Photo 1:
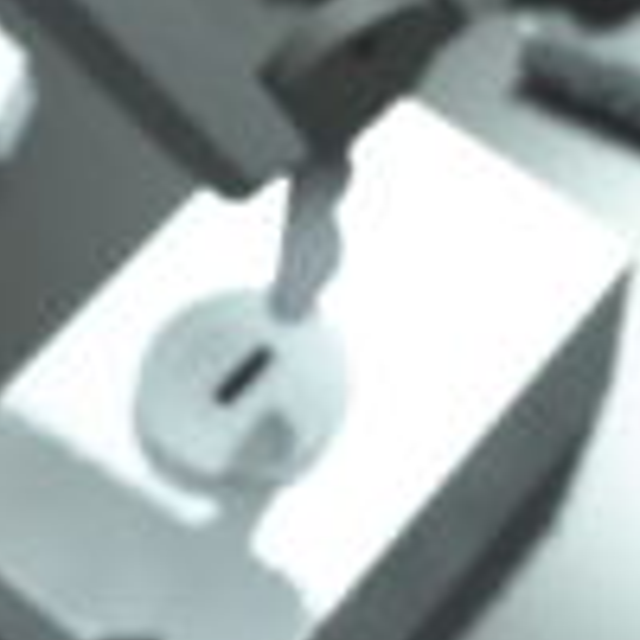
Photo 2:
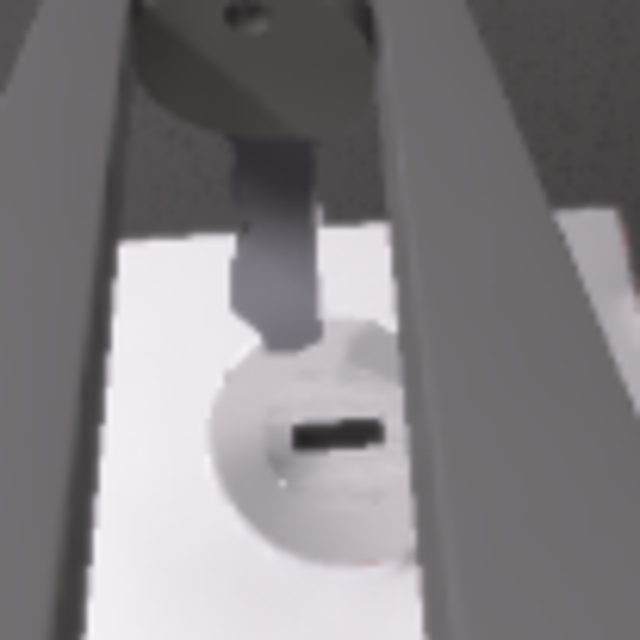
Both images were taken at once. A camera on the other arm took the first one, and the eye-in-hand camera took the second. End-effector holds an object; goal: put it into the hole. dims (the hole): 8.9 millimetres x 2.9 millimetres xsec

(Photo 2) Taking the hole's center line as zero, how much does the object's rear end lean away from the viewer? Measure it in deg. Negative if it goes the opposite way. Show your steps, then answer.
If it were straight, the object would be seen about 26° from end-on
It's seen about 32° from end-on
Its rear end leans 32 - 26 = 6° away from the viewer, so its tip points toward the viewer
Final answer: +6

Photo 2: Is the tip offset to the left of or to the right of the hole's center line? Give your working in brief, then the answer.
Tip at (280, 342), hole at (338, 435)
Gap along the axis ≈ 11.3 mm
Pushed straight in, it lands at (274, 395)
Its miss has a component of 68.1 px to the left
Scale that way ≈ 10.46 px/mm
Offset = 68.1 / 10.46 = 6.5 mm
Final answer: Left

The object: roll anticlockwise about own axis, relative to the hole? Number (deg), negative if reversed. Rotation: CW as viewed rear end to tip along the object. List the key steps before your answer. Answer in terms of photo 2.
Across its tip, its midline runs from (266, 341) to (293, 343)
Matched to the hole, that would run from (266, 344) to (293, 341)
So it's rolled about 13° clockwise
Final answer: -13

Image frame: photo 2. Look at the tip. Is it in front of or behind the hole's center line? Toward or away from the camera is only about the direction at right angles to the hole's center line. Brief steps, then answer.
Photo 2: tip at (280, 342), hole at (338, 435)
Photo 1: tip at (301, 312), hole at (244, 376)
Let g be the gap along the axis, d the offset away from photo 2's camera, and s the offset to the right in photo 2
s ≈ -6.5 mm
In photo 2 it looks 7.1 mm out along the axis: 0.4 g + 0.91 d + 0.03 s = 7.1
In photo 1 it looks 5.7 mm out along the axis: 0.47 g - 0.78 d - 0.4 s = 5.7
Solving: g = 11.5 mm, d = 3.0 mm
Final answer: Behind

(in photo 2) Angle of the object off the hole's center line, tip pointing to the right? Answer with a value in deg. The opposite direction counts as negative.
+6

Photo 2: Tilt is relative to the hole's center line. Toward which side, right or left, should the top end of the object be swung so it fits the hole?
right
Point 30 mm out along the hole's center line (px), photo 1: (220, 234)
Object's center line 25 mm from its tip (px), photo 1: (323, 187)
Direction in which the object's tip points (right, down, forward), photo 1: [-0.15, 0.51, 0.85]
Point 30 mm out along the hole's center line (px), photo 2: (360, 287)
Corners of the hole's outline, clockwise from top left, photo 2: (290, 424), (382, 416), (386, 446), (294, 453)
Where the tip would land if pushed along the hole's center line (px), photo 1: (307, 362)

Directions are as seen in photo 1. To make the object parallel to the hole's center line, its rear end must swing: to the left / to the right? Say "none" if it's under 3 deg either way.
Left

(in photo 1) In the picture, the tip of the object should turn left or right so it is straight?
right
